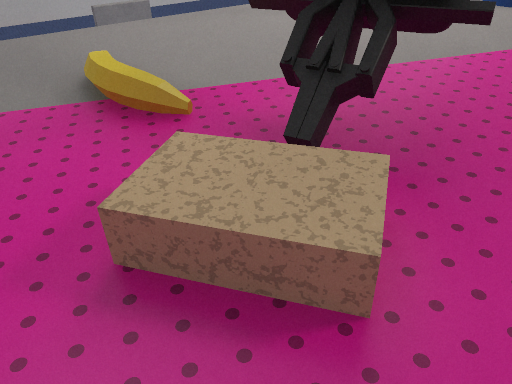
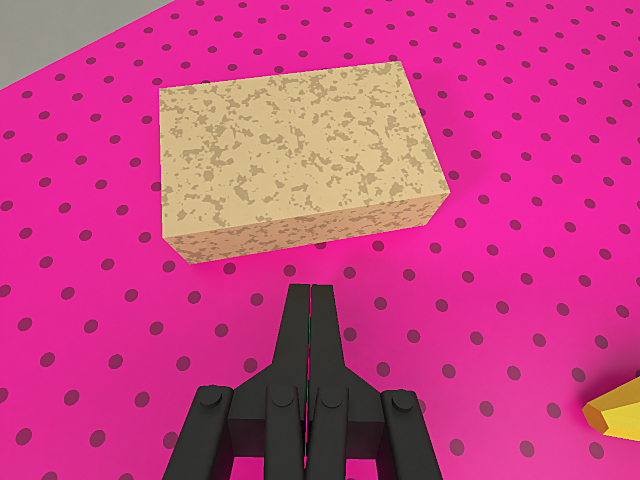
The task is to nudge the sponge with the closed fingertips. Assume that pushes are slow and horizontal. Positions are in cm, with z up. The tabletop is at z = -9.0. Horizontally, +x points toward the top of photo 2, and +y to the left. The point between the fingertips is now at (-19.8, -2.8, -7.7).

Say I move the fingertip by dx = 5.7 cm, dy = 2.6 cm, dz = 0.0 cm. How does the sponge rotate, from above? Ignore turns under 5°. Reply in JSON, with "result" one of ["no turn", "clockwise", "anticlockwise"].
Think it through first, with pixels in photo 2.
The push goes from (310, 302) to (243, 154).
In photo 2, it goes mostly up.
The center of mass is at (298, 159).
The push's line passes left of the center of mass.
Pushing up, left of the center of mass, turns it clockwise.
Answer: {"result": "clockwise"}
